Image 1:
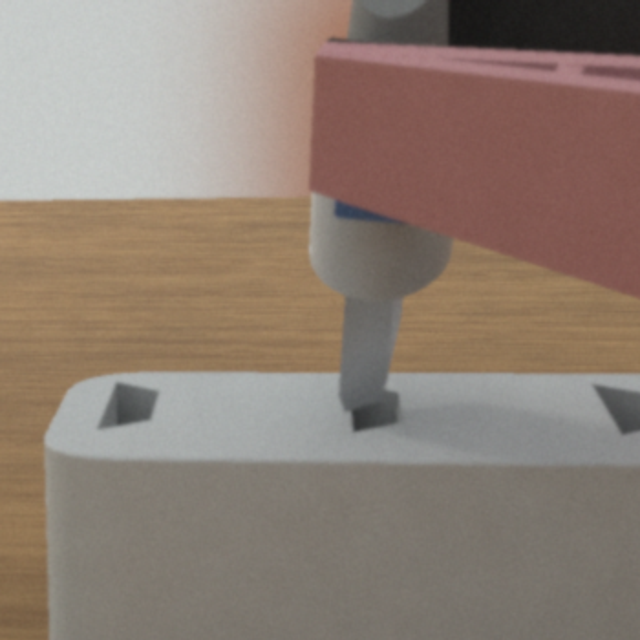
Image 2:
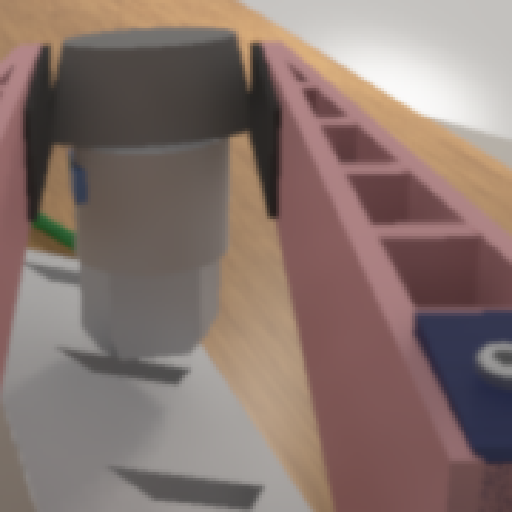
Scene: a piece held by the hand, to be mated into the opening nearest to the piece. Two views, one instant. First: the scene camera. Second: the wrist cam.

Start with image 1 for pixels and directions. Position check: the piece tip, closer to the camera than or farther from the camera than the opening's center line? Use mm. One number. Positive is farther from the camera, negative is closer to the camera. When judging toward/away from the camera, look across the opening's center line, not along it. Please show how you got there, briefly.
Image 1: tip at x=370, y=373, opening at x=376, y=406
Image 2: tip at x=154, y=350, opening at x=130, y=368
Let g be the gap along the axis, d the offset away from image 1's camera, and s the offset to the right in image 1
s ≈ -0.8 mm
In image 1 it looks 4.6 mm out along the axis: 0.97 g + 0.25 d = 4.6
In image 2 it looks 2.9 mm across the axis (right is positive): 0.91 d + 0.42 s = 2.9
Solving: g = 3.8 mm, d = 3.6 mm
So: 3.6

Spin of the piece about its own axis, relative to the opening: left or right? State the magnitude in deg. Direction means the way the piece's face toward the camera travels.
Left, 8 degrees

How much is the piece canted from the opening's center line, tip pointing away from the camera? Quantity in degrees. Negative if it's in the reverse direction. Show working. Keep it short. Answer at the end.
If it were straight, the piece would be seen about 77° from end-on
It's seen about 55° from end-on
Its upper end leans 77 - 55 = 22° closer to the camera, so its tip points farther from the camera
So: 22

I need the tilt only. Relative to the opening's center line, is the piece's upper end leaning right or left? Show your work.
Tip at x=370, y=373
50 mm back along its center line: x=396, y=43
If it were straight, that would be at x=383, y=7
The difference has a component of 14.5 px right
At about 7.94 px/mm, that's 14.5 / 7.94 = 1.8 mm
Its upper end leans asin(1.8 / 50) = 2° that way, so its tip points left
So: Right
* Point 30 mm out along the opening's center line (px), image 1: x=383, y=191
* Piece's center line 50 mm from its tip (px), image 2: x=151, y=93
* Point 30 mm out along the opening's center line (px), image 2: x=185, y=218
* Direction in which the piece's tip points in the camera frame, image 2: [0.01, 0.95, 0.31]
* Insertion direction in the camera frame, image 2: [-0.33, 0.93, 0.17]
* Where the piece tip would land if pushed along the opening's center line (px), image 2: x=146, y=369
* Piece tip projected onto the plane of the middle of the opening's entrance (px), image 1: x=370, y=400

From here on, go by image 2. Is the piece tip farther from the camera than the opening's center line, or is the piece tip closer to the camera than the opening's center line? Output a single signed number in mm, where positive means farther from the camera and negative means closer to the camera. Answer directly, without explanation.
2.3

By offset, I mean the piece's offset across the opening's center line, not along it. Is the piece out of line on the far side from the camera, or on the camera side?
On the far side from the camera, 2.3 mm.
